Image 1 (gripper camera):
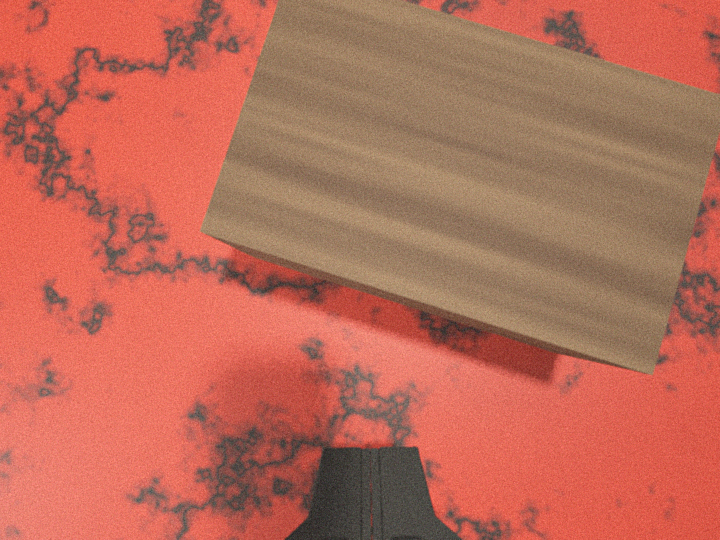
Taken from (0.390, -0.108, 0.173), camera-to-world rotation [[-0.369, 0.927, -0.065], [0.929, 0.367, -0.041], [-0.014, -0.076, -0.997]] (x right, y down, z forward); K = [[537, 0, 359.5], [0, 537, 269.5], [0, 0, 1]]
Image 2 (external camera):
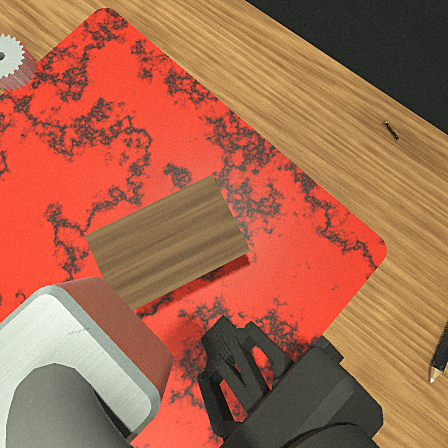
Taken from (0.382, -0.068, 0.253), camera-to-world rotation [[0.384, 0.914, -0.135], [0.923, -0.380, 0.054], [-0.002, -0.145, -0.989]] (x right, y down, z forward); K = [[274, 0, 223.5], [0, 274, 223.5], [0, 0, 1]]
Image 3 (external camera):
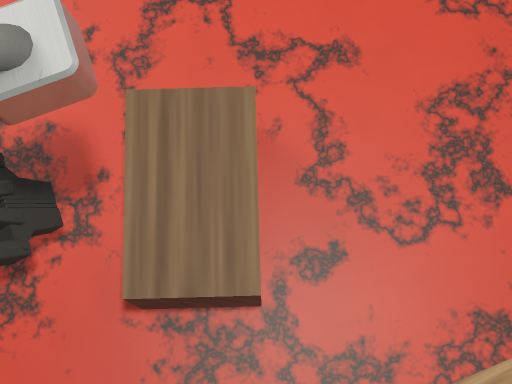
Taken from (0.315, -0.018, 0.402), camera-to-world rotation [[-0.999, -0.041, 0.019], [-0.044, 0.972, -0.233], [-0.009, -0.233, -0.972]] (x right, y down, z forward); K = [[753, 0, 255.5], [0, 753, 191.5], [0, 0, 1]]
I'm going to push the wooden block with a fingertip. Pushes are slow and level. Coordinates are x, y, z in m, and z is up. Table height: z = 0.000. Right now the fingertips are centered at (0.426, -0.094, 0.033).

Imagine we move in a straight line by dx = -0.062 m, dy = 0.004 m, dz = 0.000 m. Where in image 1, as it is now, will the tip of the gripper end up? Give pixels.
(472, 241)

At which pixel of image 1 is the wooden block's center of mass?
(445, 193)

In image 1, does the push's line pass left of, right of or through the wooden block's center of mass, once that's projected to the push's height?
Right of it

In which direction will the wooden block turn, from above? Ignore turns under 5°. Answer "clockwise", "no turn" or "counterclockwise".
counterclockwise
